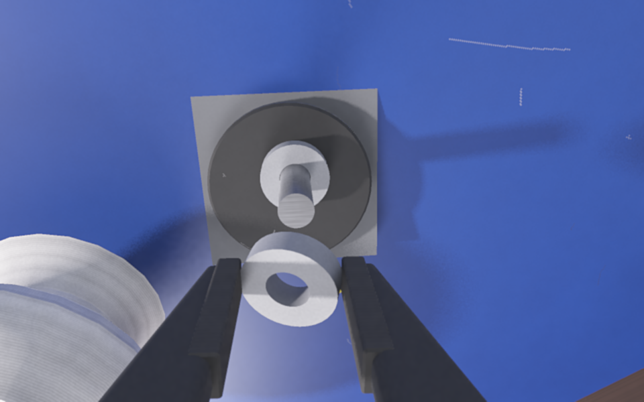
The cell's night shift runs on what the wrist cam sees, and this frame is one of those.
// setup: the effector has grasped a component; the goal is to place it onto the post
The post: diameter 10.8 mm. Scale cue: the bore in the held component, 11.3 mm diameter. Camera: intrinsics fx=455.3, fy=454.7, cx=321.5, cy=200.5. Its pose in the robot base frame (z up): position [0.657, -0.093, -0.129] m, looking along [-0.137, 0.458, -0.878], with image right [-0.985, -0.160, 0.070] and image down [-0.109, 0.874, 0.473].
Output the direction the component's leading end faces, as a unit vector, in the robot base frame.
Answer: [-0.26, -0.11, -0.96]
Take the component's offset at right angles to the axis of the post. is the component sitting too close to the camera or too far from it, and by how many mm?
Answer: too far from the camera, 9.0 mm
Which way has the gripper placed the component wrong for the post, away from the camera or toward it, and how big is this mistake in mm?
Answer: Away from the camera, 9.0 mm.
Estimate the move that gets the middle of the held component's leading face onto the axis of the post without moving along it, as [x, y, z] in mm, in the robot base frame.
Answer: [0.7, -8.9, -1.4]
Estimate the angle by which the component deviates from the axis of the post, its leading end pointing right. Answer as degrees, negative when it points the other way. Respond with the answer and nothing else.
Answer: 16
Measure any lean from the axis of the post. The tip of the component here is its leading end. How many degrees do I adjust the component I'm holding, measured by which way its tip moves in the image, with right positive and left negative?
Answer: -16°
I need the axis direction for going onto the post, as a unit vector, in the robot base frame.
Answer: [-0.03, 0.15, -0.99]
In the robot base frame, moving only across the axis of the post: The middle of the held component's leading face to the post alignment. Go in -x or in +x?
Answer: +x
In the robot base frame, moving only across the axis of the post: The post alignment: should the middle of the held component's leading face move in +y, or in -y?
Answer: -y
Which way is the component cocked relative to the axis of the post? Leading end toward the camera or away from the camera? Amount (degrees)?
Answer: 13 degrees toward
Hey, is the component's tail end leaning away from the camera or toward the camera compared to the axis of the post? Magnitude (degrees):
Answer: 13 degrees away
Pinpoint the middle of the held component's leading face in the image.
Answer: [295, 270]
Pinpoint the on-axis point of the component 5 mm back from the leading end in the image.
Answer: [290, 283]
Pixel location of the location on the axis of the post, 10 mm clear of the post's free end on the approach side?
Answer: [296, 224]
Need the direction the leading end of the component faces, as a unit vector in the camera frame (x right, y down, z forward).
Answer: [0.21, -0.52, 0.82]
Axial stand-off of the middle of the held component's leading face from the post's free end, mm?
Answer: 19.5 mm
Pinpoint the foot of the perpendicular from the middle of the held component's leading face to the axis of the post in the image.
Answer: [297, 238]
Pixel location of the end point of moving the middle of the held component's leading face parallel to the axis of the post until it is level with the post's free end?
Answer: [294, 239]
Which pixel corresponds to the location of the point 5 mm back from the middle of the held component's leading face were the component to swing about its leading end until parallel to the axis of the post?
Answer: [295, 280]
